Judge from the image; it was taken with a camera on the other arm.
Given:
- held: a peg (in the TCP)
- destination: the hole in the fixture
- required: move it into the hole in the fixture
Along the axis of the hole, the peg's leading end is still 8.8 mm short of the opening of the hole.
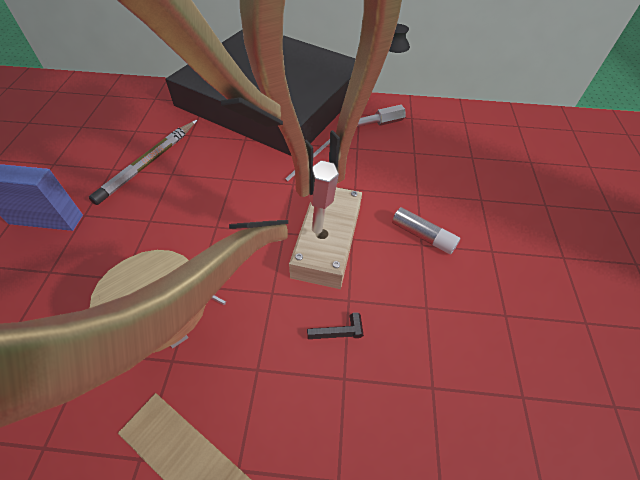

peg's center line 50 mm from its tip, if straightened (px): (318, 175)
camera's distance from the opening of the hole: 27.0 cm
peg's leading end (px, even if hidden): (316, 229)
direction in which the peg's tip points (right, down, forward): [-0.08, 0.50, 0.86]
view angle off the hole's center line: 38 degrees
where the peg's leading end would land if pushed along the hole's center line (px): (316, 237)
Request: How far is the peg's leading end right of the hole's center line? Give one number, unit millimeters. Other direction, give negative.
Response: -3.6
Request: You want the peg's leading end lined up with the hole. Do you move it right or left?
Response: right
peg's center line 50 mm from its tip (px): (323, 183)
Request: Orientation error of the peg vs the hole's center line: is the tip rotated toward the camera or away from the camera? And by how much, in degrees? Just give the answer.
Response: away, 7 degrees
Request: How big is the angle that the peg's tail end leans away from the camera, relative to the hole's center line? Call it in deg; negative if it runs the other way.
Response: -7
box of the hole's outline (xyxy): [315, 228, 328, 239]
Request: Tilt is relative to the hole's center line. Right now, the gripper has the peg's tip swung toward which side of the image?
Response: Left
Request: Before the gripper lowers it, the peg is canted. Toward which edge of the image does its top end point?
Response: Right
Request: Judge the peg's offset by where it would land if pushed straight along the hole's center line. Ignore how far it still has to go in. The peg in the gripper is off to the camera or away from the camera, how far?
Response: To the camera, 3.2 mm.
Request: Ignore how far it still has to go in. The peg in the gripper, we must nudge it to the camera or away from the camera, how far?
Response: Away from the camera, 3.2 mm.
